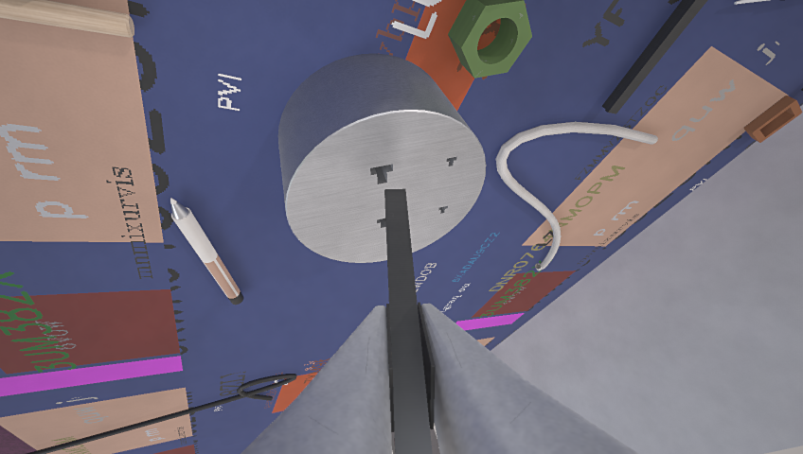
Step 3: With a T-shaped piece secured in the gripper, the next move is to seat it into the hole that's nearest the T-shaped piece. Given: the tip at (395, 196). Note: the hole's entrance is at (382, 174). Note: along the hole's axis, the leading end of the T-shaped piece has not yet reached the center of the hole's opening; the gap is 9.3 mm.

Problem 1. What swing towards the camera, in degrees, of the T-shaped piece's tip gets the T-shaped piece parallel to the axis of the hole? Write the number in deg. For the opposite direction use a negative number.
4
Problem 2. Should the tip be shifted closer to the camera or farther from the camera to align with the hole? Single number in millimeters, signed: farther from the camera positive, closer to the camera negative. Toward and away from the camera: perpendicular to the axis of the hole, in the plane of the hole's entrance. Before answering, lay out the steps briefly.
Tip at (395, 196), hole at (382, 174)
Gap along the axis ≈ 9.3 mm
Pushed straight in, it lands at (387, 179)
Its miss has a component of 6.2 px farther from the camera
Scale that way ≈ 1.99 px/mm
Offset = 6.2 / 1.99 = 3.1 mm
So: -3.1
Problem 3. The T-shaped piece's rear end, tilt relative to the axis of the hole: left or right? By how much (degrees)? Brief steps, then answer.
Tip at (395, 196)
50 mm back along its center line: (404, 337)
If it were straight, that would be at (449, 329)
The difference has a component of 44.0 px left
At about 3.92 px/mm, that's 44.0 / 3.92 = 11.2 mm
Its rear end leans asin(11.2 / 50) = 13° that way, so its tip points right
So: Left, 13 degrees
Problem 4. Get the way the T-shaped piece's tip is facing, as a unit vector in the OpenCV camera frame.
[-0.06, -0.76, 0.64]
